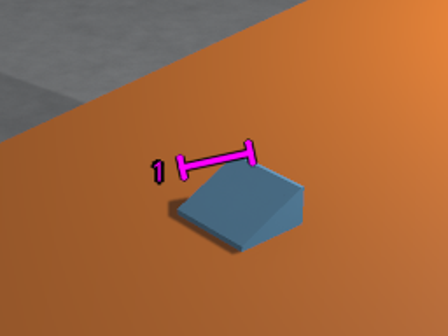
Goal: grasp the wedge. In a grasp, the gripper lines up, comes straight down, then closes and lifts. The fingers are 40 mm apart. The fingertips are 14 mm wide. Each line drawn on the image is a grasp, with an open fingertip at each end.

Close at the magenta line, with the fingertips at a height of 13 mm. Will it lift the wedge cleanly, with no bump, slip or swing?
No
